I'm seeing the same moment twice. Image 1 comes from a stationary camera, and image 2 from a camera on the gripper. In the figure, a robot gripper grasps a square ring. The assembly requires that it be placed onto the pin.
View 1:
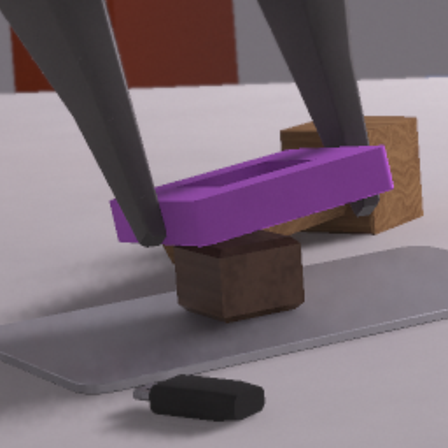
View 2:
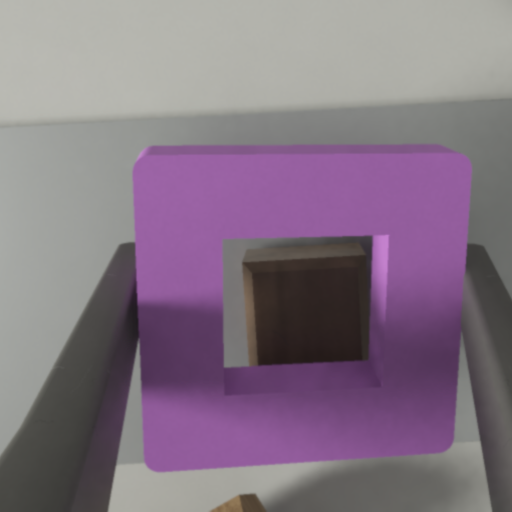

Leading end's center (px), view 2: (297,294)
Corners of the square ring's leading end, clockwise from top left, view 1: (115,242), (297,188), (398,188), (203,247)
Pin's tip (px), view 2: (307,321)
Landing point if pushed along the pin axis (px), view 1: (255,240)
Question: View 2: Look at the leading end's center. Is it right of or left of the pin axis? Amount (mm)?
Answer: Left, 2.2 mm
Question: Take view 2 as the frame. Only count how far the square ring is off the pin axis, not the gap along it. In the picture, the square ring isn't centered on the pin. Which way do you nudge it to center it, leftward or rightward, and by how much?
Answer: Rightward, 2.2 mm
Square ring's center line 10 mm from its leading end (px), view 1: (245,179)
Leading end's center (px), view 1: (253,215)
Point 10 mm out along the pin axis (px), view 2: (309,335)
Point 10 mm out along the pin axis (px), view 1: (233,201)
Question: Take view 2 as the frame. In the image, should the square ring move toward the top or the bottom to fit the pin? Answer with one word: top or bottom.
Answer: bottom
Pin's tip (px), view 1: (236,237)
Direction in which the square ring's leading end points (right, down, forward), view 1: [0.22, 0.97, 0.02]
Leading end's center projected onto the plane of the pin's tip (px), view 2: (297,286)
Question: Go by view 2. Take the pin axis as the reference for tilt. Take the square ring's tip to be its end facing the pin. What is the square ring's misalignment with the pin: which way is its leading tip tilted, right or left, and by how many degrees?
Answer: Left, 7 degrees
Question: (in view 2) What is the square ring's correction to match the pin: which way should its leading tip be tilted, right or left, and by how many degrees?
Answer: Right, 7 degrees
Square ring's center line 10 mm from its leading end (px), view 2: (304,312)
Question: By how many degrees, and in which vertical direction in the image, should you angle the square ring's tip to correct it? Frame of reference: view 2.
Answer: 7° down
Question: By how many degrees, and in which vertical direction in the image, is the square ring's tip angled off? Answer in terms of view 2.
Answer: 7° up
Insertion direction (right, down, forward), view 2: [-0.03, -0.11, 0.99]
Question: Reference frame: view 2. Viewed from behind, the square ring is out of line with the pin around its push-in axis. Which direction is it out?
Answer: Clockwise
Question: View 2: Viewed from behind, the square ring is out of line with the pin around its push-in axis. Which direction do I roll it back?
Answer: Counterclockwise
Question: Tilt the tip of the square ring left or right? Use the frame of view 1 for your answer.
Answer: Left
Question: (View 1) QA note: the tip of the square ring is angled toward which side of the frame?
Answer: Right
